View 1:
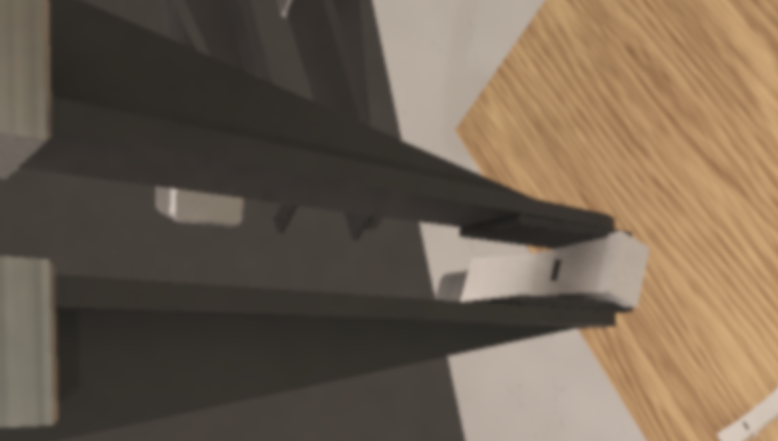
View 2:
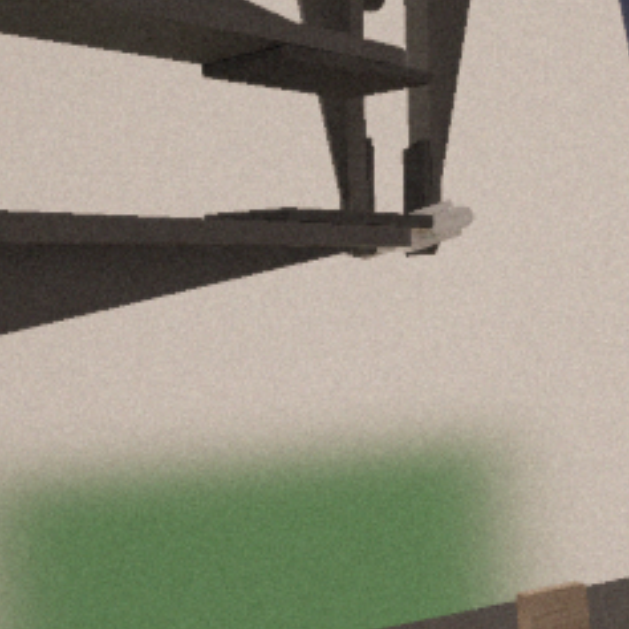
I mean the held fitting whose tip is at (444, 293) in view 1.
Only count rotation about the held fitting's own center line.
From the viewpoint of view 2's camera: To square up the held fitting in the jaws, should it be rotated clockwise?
Yes
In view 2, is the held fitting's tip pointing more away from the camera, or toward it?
Toward
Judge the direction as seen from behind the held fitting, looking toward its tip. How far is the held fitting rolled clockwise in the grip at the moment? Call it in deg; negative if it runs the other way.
+17.4
